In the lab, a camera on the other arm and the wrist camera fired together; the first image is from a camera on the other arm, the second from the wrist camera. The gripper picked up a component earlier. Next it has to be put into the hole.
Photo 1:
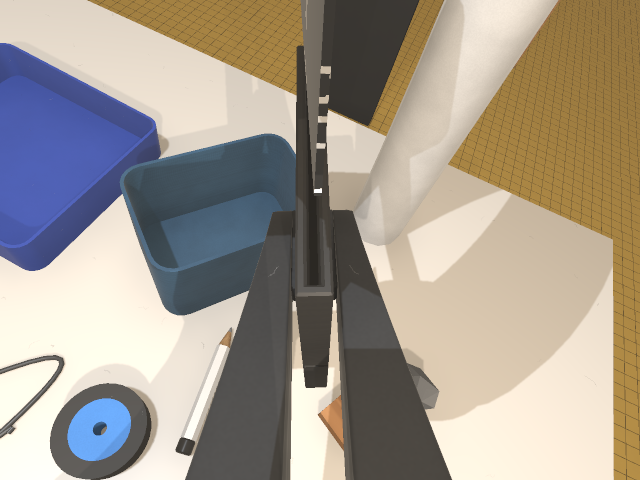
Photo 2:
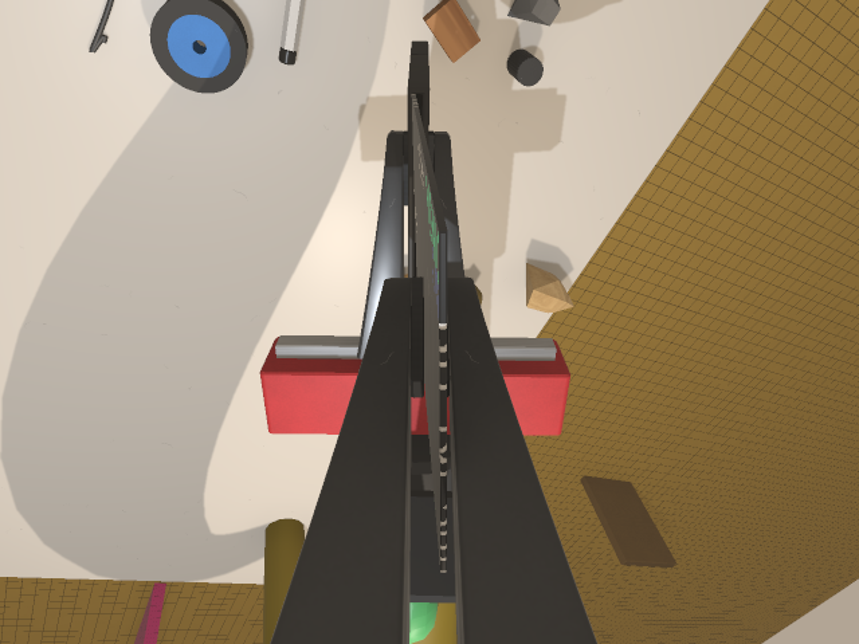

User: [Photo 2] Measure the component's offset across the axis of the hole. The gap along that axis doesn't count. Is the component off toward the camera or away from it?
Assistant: toward
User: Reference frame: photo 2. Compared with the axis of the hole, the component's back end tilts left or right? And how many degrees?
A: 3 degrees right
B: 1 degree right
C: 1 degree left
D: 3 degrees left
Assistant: A
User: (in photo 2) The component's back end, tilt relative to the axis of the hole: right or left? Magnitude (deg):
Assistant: right, 3 degrees
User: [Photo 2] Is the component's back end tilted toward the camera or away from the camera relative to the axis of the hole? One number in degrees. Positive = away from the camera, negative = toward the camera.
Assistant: -7
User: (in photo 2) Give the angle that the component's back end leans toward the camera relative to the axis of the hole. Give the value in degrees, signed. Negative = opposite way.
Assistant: +7
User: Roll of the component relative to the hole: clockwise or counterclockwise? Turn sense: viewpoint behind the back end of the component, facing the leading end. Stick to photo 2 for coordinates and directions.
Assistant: counterclockwise
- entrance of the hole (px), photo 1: [311, 143]
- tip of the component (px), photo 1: [308, 74]
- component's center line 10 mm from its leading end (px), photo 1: [310, 7]
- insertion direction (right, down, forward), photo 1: [-0.01, 0.54, 0.84]
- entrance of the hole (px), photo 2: [417, 198]
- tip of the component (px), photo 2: [416, 206]
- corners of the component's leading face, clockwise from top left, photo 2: [411, 100], [415, 100], [420, 294], [417, 294]
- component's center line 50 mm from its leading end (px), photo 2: [427, 298]
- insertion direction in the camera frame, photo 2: [-0.02, -0.60, 0.80]
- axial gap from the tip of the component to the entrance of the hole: 12 mm
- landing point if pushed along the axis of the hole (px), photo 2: [416, 187]
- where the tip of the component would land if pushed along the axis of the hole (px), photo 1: [309, 130]
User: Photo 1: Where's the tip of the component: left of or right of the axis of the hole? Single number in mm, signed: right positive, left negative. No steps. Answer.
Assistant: 0
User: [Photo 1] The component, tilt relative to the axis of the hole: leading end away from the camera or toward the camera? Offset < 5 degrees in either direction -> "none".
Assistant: toward
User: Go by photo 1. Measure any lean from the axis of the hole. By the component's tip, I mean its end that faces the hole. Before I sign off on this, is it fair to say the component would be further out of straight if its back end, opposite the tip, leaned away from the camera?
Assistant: Yes
